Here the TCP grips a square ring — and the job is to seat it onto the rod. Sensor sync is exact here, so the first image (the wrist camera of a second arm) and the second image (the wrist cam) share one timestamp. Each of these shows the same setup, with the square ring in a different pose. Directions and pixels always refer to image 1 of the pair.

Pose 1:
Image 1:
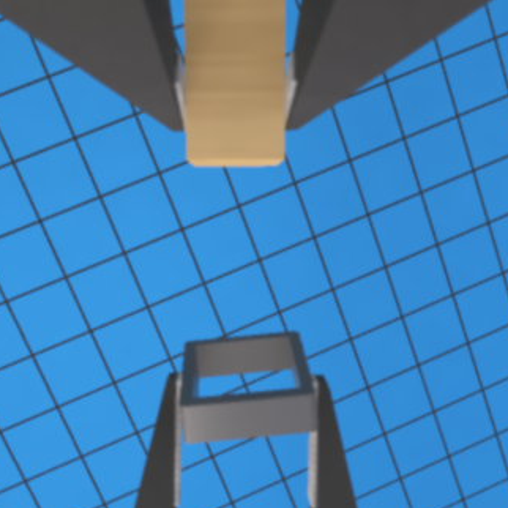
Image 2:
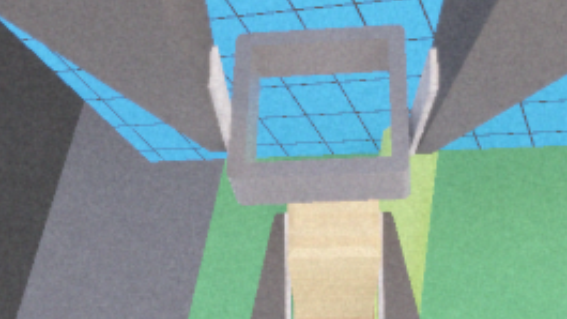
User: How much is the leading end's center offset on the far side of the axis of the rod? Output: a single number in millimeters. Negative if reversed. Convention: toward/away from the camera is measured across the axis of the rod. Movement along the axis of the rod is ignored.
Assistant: -4.8
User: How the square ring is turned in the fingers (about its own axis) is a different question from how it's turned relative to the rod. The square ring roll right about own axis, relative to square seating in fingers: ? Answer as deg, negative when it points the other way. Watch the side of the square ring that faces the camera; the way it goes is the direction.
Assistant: 1
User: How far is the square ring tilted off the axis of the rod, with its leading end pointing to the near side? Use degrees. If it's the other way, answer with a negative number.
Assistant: 6
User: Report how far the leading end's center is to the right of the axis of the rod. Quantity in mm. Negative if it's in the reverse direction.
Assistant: 1.9
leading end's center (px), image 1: x=244, y=364
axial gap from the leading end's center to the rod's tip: 53.6 mm

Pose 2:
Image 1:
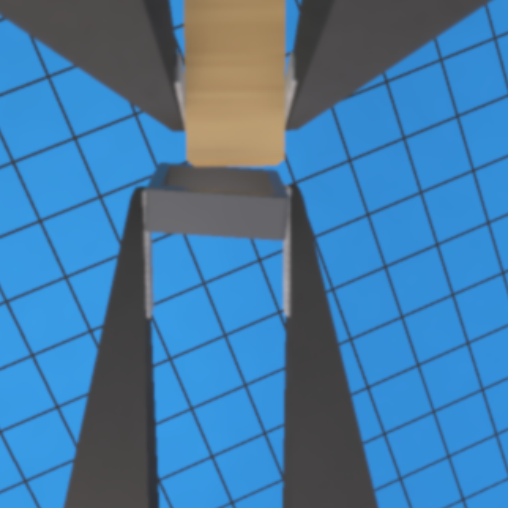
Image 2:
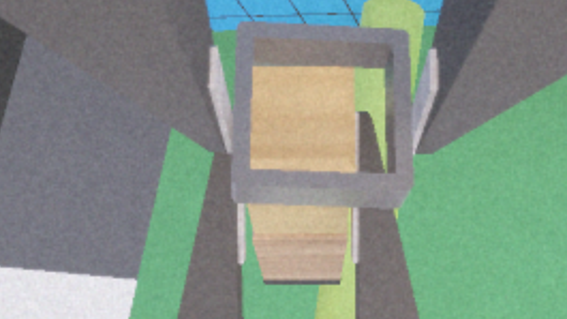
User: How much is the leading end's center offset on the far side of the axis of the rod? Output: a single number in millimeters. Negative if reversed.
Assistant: -4.4
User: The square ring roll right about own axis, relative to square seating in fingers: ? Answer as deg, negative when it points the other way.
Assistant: 0
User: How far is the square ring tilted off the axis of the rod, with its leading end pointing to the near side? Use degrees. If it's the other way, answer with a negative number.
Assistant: 4
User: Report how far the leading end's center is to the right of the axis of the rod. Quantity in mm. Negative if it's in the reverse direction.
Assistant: -4.4
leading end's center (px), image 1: x=218, y=178
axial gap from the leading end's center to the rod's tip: 3.6 mm

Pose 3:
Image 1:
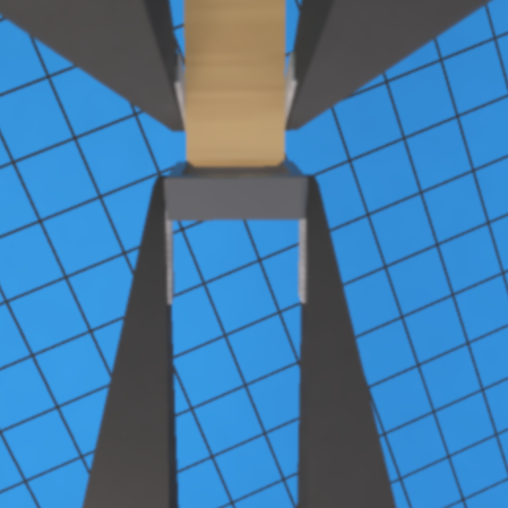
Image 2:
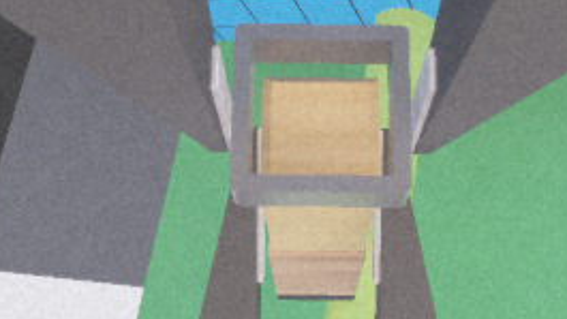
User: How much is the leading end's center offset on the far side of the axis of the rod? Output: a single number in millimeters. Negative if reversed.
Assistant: 0.0
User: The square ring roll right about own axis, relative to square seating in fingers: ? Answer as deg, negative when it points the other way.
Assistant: 0
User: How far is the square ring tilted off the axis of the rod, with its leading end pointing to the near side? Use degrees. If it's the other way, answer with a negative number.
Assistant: 0
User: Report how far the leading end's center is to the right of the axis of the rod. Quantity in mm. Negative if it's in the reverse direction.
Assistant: 0.0
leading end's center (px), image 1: x=235, y=167
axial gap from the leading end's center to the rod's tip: 1.6 mm

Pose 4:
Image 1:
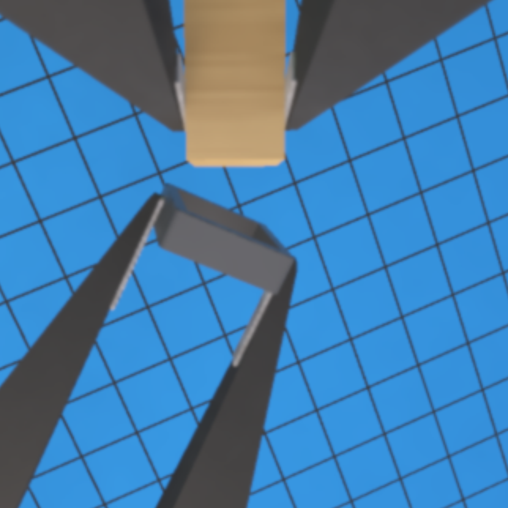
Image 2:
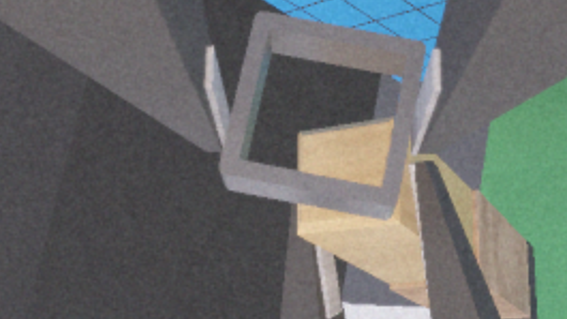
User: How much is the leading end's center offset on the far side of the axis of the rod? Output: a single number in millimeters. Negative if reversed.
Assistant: 4.5
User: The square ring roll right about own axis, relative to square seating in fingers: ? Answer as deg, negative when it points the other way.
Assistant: 11
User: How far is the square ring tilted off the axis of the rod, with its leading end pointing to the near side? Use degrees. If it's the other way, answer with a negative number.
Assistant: -2
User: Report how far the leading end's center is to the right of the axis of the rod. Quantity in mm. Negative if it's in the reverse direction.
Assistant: -2.5
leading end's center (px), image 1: x=226, y=217
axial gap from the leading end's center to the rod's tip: 15.8 mm

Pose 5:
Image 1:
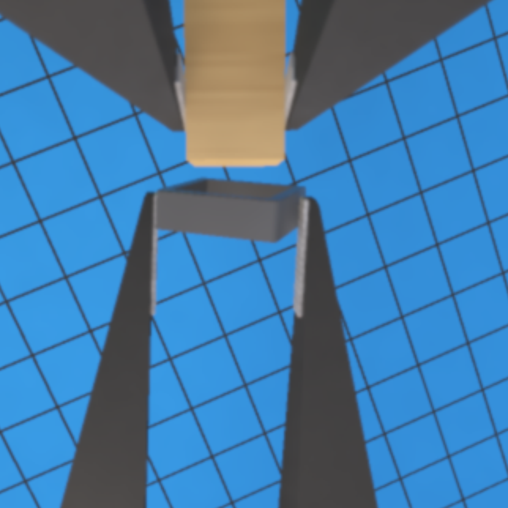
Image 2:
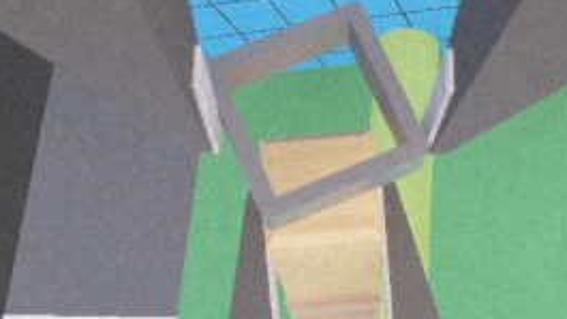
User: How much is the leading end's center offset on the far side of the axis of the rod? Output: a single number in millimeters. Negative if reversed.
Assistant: 9.7
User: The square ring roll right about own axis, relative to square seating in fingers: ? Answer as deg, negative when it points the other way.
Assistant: -24
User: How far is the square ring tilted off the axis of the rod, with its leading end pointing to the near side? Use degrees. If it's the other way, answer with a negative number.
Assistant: -1
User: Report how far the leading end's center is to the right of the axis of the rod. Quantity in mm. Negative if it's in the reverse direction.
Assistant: -0.1
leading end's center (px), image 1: x=235, y=187
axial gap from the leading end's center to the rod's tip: 8.4 mm

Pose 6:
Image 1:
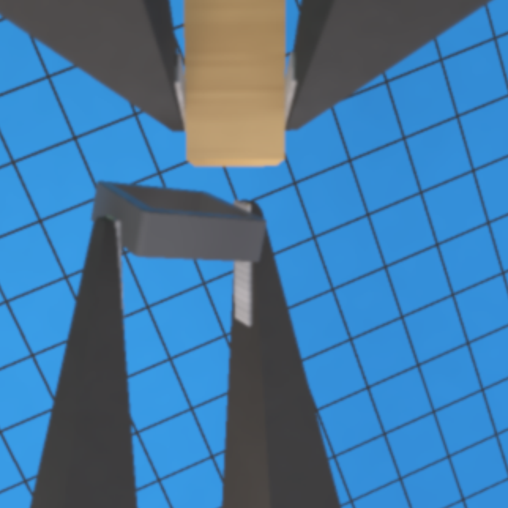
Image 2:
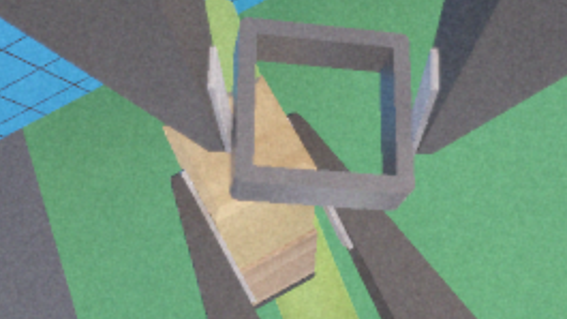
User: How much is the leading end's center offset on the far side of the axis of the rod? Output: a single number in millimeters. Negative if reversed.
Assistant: -6.6
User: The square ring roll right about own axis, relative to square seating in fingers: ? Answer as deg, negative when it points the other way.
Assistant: 0
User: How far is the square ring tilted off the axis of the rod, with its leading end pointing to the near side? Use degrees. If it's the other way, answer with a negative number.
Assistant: -1
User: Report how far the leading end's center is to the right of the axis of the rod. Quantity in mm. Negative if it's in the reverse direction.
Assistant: -14.4
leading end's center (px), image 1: x=179, y=199
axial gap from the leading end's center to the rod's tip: 8.7 mm
